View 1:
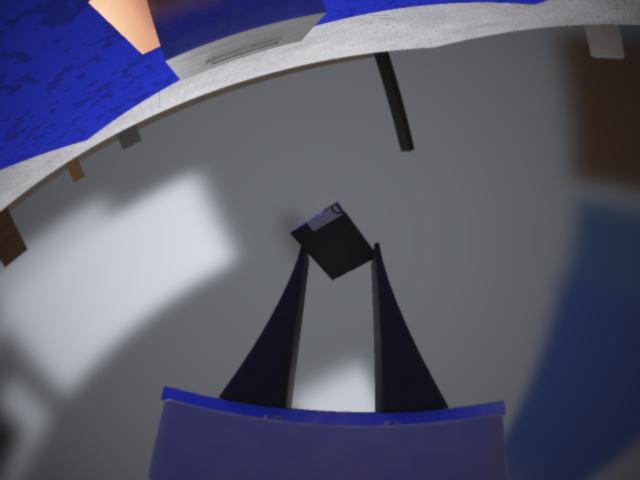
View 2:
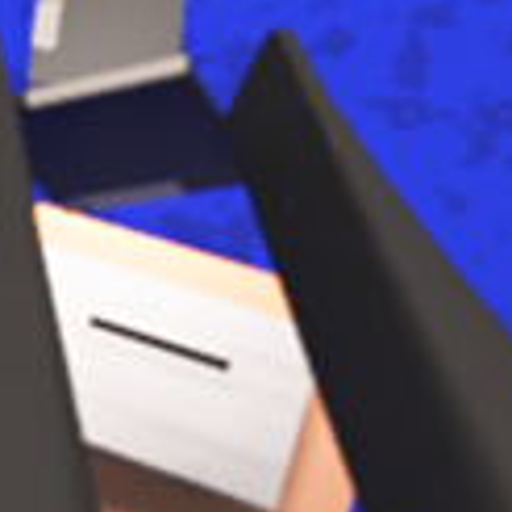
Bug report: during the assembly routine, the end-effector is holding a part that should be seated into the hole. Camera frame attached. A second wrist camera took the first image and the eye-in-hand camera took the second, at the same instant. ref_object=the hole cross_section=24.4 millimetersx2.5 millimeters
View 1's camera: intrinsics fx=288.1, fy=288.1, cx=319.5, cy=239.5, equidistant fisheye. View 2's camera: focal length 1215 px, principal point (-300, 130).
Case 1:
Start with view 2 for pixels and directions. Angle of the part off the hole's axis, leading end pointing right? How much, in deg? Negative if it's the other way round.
17.3
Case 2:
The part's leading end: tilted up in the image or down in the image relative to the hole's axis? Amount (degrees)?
down, 6.1°
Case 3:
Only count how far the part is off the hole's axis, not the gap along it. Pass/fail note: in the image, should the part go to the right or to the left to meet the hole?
To the right
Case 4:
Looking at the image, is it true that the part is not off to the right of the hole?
Yes
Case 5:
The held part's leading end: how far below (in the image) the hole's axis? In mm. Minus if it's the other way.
-6.1
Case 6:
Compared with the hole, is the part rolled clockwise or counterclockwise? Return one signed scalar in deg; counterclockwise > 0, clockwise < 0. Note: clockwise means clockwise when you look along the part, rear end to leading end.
22.5
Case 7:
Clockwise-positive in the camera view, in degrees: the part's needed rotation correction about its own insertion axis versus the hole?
22.5°
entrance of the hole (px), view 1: (245, 52)
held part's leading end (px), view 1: (313, 217)
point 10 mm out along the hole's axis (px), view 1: (254, 77)
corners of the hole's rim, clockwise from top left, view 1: (211, 63), (278, 41), (277, 43), (211, 64)
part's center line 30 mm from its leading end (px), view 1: (352, 265)
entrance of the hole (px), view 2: (158, 343)
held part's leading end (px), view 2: (159, 193)
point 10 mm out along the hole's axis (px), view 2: (160, 331)
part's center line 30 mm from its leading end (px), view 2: (79, 95)
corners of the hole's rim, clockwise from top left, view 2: (90, 313), (233, 360), (228, 374), (86, 326)
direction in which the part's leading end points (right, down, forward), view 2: [0.57, 0.39, 0.72]
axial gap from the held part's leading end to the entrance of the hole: 68.9 mm
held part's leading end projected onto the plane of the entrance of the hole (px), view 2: (144, 309)
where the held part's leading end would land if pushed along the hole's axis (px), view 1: (254, 52)
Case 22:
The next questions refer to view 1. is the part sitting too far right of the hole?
yes
